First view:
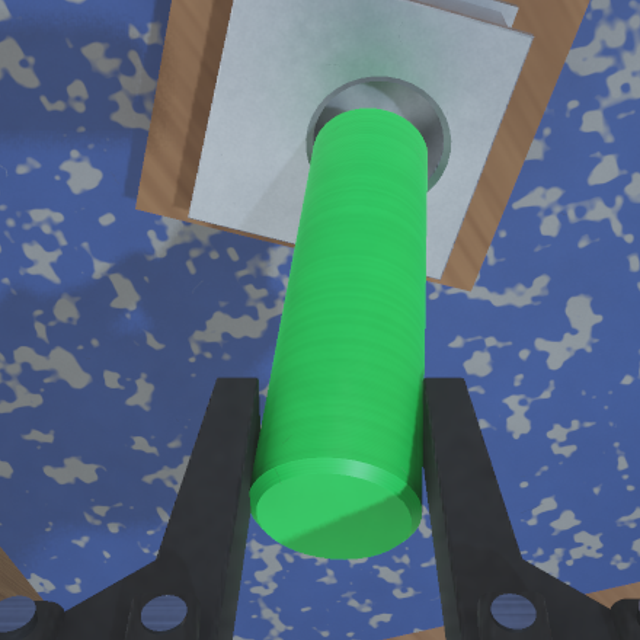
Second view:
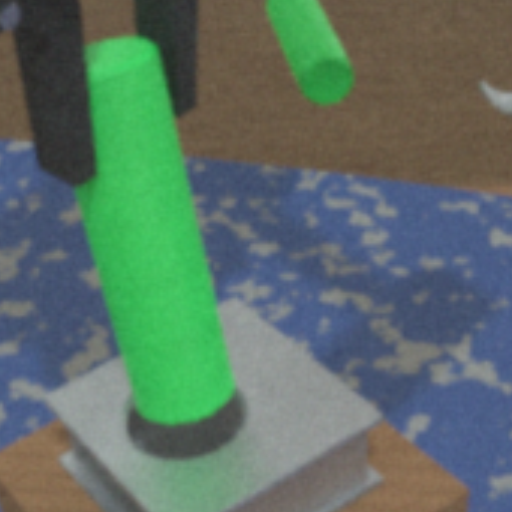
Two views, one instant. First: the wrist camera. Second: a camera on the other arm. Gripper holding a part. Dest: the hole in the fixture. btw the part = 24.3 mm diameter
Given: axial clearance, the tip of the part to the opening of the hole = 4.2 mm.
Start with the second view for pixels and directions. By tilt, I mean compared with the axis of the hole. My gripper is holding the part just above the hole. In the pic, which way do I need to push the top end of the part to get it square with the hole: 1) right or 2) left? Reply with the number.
1

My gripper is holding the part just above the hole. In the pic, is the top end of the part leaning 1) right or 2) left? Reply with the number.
2

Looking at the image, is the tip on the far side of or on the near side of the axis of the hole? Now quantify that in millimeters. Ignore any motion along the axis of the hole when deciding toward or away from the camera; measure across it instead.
Far side, 1.0 mm

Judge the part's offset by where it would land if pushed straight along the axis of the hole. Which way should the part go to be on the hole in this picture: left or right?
left

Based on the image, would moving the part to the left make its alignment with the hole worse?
No

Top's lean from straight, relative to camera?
10° away from the camera.
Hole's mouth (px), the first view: (378,145)
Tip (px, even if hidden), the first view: (370,153)
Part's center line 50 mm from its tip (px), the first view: (353,323)
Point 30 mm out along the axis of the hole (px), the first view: (379,210)
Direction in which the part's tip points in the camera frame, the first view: [0.06, -0.65, 0.76]
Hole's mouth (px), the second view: (183,414)
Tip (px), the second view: (186,397)
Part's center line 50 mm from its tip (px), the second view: (138,212)
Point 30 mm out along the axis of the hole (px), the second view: (169,318)
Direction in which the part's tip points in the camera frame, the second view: [0.16, 0.80, 0.58]
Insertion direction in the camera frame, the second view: [0.03, 0.70, 0.71]
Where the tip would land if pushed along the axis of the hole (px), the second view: (188,410)
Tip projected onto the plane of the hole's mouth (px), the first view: (370,145)
